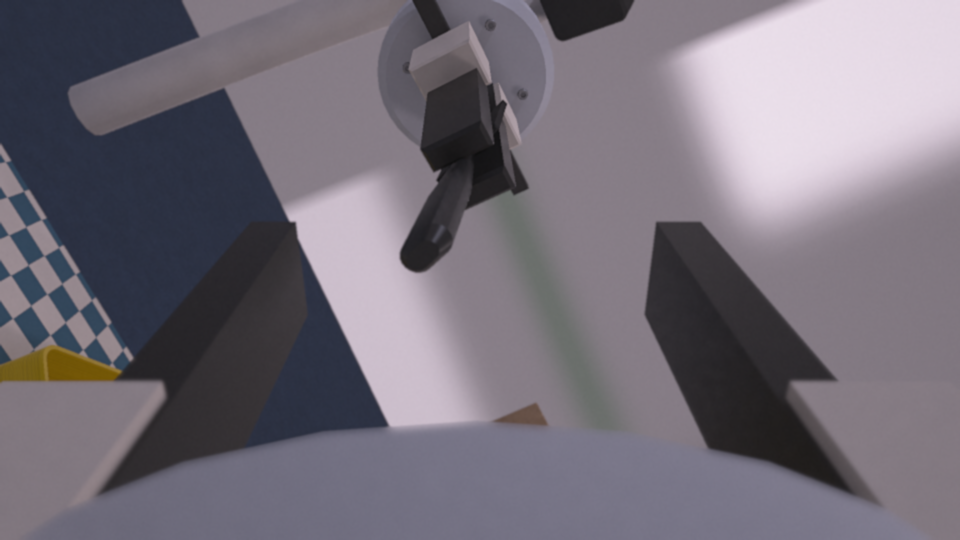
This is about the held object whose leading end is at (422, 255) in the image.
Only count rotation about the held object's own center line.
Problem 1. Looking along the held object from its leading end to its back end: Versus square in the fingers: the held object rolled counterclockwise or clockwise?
Counterclockwise
